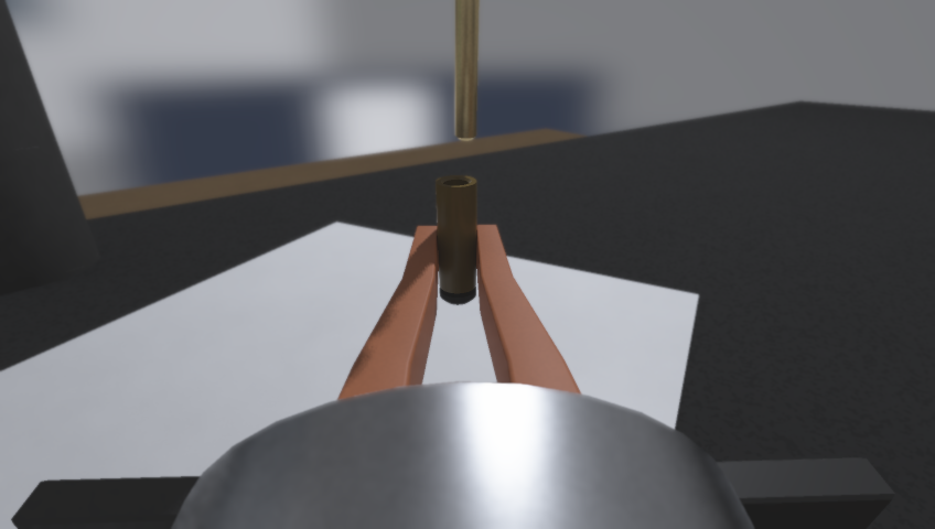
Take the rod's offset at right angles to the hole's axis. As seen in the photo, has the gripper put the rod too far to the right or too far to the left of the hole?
It has put it too far to the right.
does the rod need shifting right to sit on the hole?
no
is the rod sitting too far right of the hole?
yes
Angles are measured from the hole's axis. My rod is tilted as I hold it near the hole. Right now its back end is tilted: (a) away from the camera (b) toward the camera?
b
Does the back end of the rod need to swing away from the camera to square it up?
Yes
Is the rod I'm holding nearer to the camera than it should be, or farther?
It's farther than it should be.
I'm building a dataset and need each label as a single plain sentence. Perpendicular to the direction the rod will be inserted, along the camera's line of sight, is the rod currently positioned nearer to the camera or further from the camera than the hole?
It is positioned further from the camera.
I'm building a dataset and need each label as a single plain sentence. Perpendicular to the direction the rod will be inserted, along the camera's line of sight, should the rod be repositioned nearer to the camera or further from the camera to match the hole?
It should be repositioned nearer to the camera.
